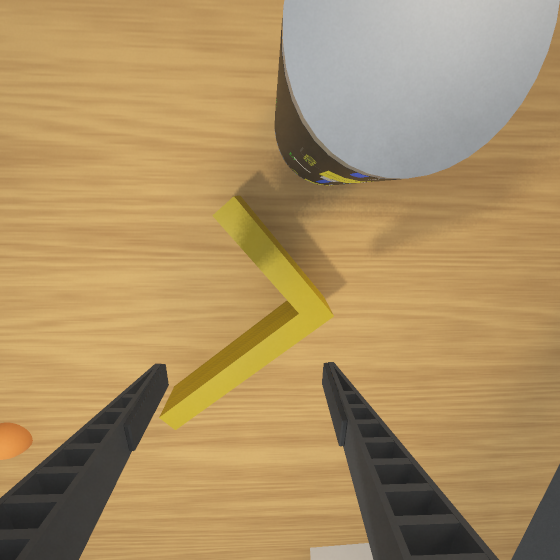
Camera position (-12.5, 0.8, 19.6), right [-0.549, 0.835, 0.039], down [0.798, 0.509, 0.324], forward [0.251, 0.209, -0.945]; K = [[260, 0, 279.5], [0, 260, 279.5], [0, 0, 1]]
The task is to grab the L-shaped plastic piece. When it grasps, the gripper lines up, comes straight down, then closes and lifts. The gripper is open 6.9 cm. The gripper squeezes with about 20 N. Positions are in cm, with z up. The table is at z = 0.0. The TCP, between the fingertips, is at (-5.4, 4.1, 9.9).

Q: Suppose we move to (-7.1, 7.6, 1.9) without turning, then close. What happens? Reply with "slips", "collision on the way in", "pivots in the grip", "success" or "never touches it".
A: success

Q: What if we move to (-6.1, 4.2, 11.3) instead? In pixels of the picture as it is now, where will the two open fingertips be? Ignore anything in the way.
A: (164, 386) and (342, 384)

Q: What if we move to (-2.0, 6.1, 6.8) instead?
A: (192, 394) and (306, 392)
